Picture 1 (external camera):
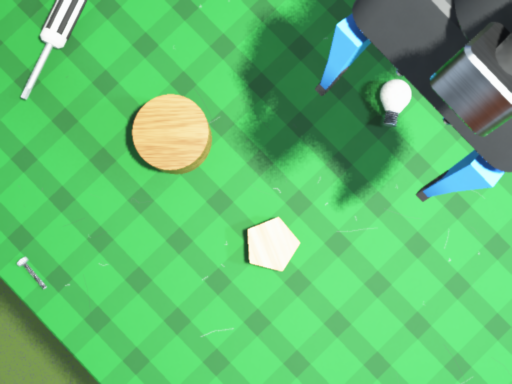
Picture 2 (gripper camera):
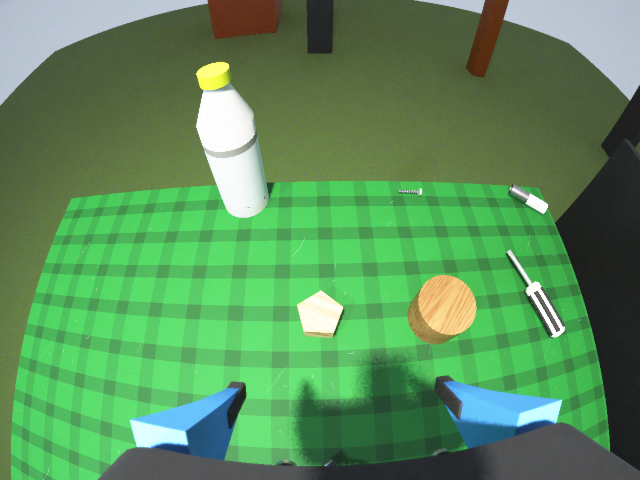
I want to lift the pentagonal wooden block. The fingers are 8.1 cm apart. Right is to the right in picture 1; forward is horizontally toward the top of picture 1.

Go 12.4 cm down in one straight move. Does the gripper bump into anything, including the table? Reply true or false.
false
